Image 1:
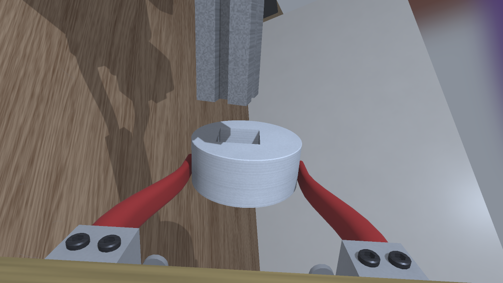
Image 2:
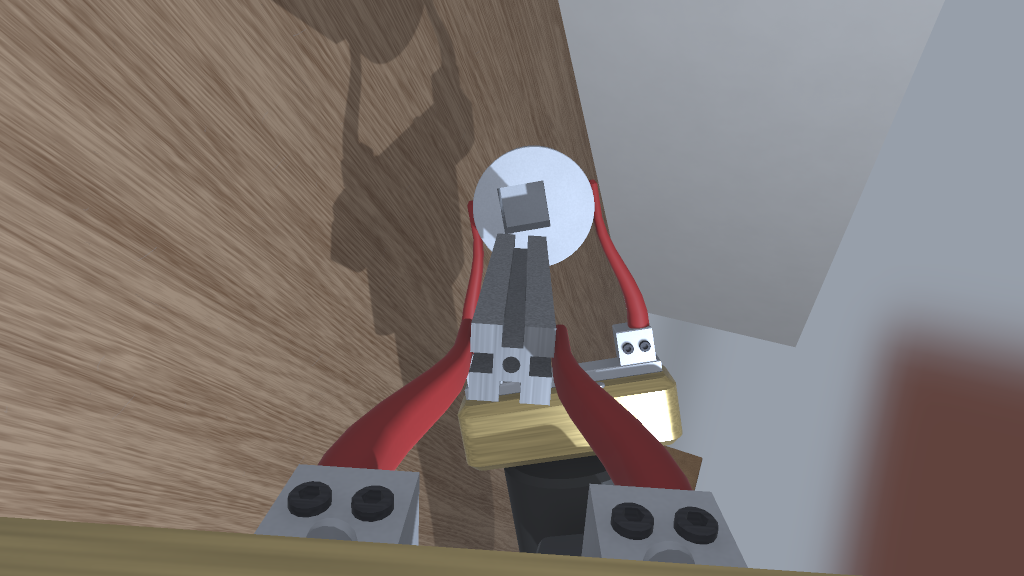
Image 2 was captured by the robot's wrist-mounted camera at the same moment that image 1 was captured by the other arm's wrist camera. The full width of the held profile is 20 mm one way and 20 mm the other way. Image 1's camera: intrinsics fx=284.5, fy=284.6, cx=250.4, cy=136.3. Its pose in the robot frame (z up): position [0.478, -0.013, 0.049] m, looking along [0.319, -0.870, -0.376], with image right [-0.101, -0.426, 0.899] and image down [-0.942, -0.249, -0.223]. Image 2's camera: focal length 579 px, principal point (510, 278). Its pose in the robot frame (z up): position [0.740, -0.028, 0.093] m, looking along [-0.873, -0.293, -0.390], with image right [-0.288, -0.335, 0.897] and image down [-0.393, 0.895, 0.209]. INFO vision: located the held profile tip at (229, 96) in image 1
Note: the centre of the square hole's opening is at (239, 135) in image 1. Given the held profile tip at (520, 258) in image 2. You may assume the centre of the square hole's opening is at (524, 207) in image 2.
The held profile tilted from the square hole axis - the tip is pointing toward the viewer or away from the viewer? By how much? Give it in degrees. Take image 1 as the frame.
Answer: 2 deg away

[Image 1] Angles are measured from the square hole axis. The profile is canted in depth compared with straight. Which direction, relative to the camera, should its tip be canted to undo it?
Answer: Toward the camera
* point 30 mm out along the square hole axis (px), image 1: (242, 74)
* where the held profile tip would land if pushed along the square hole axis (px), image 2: (521, 248)
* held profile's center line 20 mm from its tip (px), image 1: (230, 46)
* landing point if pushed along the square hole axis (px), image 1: (227, 148)
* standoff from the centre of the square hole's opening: 23.2 mm

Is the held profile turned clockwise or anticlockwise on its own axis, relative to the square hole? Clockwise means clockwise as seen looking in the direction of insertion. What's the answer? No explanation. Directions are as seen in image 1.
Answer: clockwise

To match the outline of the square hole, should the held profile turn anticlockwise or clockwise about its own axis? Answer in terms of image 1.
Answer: anticlockwise

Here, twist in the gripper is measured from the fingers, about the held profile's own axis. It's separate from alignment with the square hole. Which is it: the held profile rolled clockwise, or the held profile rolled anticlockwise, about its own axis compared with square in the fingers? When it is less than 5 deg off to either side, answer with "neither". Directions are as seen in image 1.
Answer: neither

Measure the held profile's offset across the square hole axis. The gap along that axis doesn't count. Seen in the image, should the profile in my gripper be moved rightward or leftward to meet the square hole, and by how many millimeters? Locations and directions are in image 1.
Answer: Rightward, 5.2 mm

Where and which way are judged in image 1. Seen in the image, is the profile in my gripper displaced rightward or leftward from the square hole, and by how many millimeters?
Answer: Leftward, 5.2 mm

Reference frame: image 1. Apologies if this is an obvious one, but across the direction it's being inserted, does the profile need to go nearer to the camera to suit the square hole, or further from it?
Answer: further

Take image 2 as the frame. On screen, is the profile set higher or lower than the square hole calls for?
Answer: lower

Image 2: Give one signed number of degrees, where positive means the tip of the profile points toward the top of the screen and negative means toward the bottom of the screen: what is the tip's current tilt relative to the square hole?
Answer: 2

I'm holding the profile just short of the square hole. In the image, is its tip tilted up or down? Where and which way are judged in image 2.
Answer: Up

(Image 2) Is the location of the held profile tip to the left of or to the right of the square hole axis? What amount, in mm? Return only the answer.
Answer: 1.1 mm left

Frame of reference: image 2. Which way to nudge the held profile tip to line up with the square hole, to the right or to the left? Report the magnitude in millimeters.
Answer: 1.1 mm right
